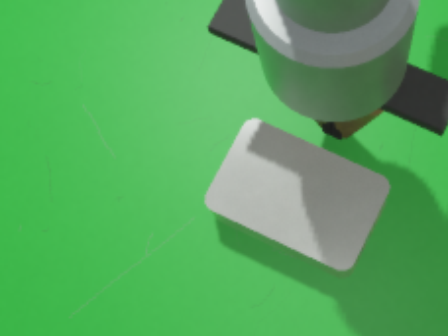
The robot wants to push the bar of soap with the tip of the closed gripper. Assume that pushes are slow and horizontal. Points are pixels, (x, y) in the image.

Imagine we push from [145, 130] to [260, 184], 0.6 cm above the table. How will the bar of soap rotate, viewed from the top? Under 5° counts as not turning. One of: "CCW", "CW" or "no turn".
no turn
